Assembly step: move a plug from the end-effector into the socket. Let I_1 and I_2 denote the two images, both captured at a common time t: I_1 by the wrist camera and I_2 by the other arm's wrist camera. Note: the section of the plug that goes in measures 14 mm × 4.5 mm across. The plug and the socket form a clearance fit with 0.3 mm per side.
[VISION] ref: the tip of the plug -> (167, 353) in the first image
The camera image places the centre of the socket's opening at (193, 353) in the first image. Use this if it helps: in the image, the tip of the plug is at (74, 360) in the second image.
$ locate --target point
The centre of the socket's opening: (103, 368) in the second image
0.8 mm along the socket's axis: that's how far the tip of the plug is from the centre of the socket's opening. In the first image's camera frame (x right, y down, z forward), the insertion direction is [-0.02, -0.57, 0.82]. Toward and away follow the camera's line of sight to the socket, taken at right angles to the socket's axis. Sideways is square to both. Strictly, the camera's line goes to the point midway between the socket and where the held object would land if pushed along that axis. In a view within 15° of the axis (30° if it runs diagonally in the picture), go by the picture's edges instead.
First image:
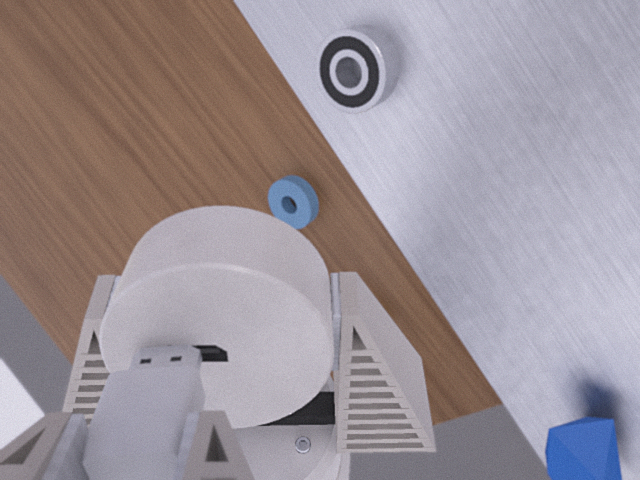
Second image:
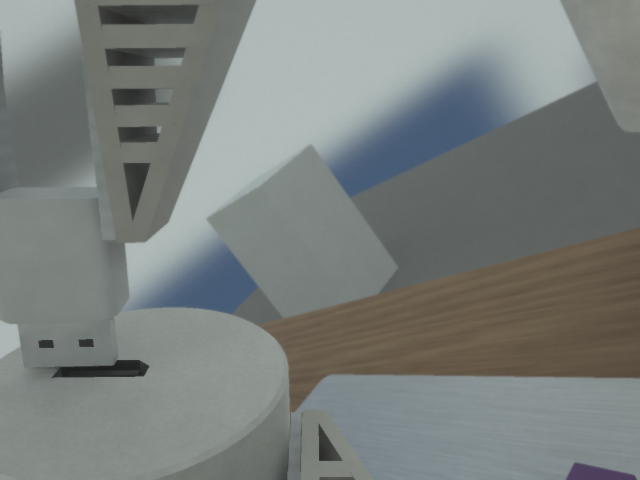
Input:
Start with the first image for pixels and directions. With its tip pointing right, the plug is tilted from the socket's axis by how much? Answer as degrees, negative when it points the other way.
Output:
-0.3

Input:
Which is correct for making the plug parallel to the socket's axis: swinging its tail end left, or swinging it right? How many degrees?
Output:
left, 0.3°

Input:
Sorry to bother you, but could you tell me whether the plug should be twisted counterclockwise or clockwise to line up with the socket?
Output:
Clockwise

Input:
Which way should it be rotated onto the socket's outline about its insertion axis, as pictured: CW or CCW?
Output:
CW

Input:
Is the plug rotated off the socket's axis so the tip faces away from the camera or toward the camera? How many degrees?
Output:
away, 2.5°

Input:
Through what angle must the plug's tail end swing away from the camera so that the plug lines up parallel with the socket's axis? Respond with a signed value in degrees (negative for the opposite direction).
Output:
2.5
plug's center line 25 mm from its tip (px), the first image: (138, 455)
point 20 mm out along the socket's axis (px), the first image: (174, 434)
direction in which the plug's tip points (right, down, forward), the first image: [-0.04, -0.53, 0.84]
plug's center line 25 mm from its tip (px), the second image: (55, 212)
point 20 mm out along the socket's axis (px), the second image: (86, 253)
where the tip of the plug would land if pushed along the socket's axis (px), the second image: (75, 365)
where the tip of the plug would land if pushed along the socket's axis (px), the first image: (168, 350)

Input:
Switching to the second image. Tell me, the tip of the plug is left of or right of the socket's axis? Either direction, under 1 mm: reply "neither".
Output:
left

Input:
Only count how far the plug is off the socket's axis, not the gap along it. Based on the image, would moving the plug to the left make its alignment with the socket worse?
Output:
Yes
